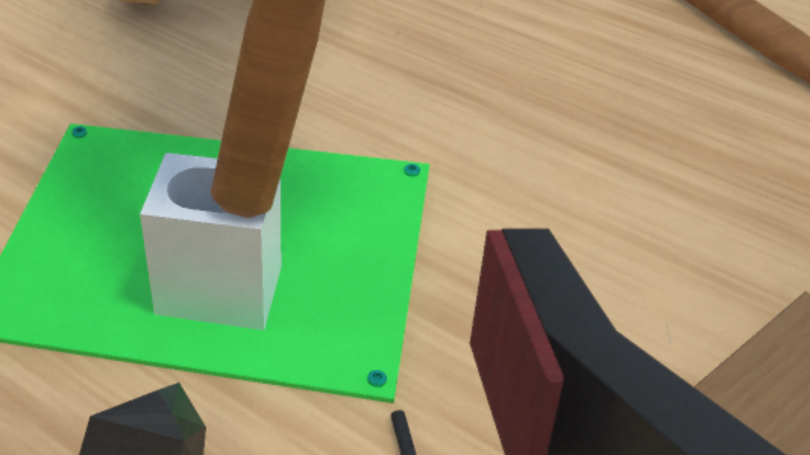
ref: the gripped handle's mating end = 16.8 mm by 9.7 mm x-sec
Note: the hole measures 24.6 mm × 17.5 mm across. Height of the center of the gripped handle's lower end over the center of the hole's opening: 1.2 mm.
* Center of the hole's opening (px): (211, 189)
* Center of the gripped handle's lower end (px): (239, 207)
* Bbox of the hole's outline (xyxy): [167, 167, 256, 212]
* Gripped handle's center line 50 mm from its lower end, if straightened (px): (231, 48)
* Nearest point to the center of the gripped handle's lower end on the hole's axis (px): (211, 186)
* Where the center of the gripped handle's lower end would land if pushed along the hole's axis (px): (239, 211)
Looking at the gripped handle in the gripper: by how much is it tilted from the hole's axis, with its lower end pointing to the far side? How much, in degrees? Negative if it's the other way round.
4
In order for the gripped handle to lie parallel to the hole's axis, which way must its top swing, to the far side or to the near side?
Far side
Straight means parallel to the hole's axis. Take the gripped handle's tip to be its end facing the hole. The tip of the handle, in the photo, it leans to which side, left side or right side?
left
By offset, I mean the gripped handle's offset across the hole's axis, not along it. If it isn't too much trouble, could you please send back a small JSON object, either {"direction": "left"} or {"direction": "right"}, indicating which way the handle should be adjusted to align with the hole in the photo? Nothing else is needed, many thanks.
{"direction": "left"}
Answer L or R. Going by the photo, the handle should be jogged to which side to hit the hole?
L
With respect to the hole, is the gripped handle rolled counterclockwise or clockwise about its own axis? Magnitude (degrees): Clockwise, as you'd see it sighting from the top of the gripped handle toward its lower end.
Counterclockwise, 1°
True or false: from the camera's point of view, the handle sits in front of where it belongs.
True
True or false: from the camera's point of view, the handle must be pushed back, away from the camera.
True
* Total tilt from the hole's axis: 12°
